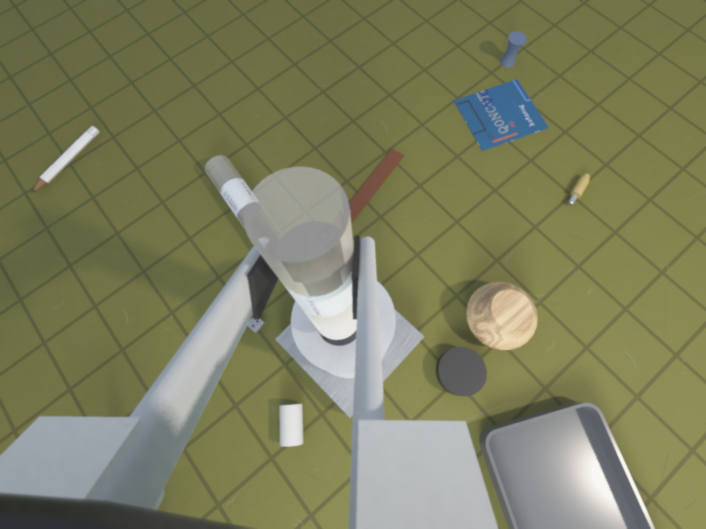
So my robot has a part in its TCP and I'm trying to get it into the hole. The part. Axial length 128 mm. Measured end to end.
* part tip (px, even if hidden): [337, 316]
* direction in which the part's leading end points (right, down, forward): [0.04, 0.33, 0.94]

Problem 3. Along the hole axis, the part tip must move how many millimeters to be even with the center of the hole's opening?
Hard to tell from nearly end-on: about 0 to 25 mm. A look from the side would settle it.
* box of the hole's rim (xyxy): [316, 300, 362, 345]

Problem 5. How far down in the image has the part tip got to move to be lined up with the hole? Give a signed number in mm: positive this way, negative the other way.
0
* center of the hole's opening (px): [339, 322]
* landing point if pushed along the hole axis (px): [339, 321]
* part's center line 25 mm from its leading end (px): [333, 306]
